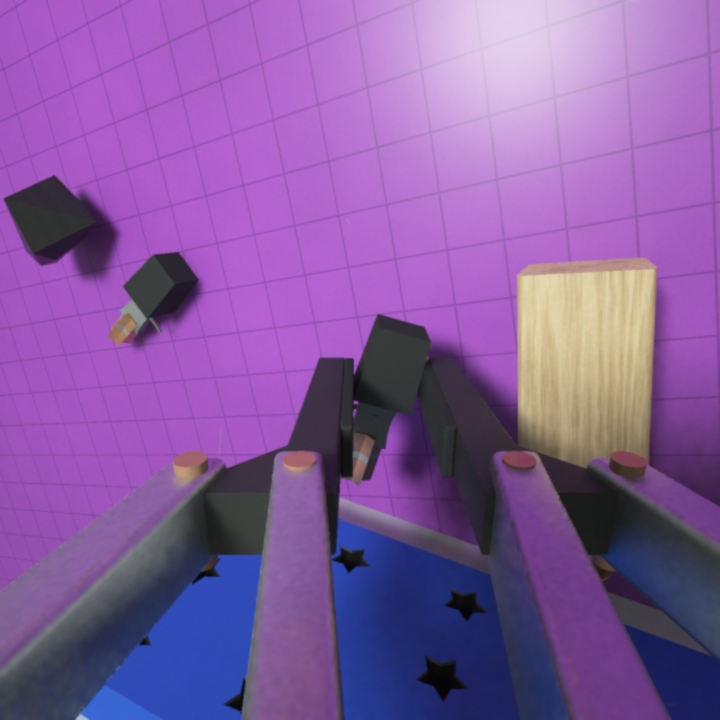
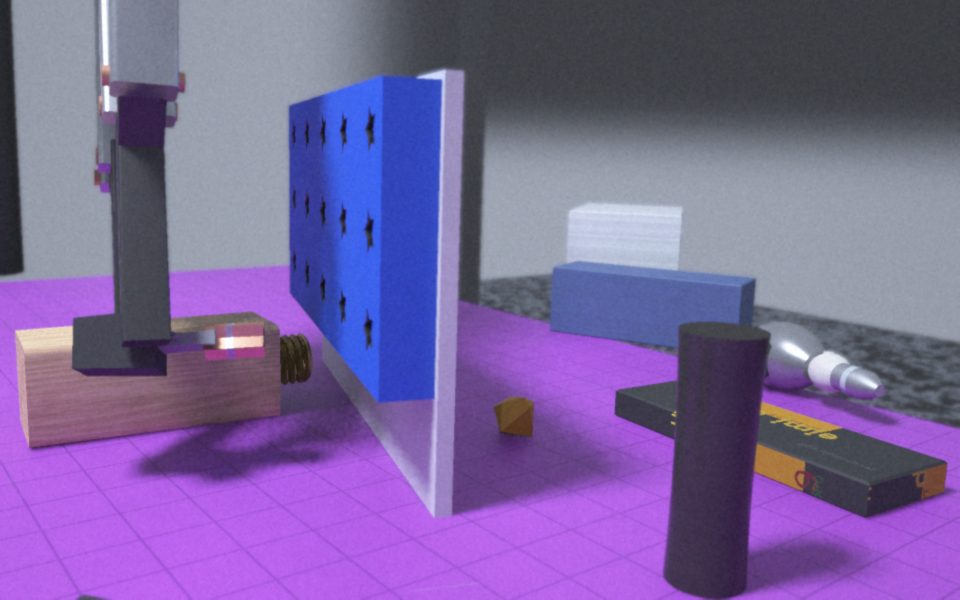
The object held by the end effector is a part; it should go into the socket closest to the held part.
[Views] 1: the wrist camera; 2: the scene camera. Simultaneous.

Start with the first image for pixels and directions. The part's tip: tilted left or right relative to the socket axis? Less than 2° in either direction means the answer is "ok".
Left
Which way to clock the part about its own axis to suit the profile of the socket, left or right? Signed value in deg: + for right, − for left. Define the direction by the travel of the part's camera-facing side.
-24
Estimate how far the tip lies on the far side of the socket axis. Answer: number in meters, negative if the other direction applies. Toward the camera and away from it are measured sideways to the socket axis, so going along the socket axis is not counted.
0.0074
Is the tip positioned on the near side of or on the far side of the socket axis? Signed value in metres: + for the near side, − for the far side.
-0.0074
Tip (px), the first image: (353, 476)
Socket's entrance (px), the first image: (350, 558)
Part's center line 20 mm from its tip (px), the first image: (375, 409)
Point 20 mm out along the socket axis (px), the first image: (359, 493)
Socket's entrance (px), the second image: (342, 306)
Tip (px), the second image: (264, 338)
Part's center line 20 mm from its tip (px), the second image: (178, 342)
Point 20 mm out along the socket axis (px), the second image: (262, 309)
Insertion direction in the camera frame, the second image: [0.94, -0.03, 0.34]
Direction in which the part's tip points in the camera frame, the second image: [0.98, -0.05, 0.17]
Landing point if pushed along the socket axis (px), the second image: (345, 334)
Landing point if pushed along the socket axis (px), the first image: (346, 539)
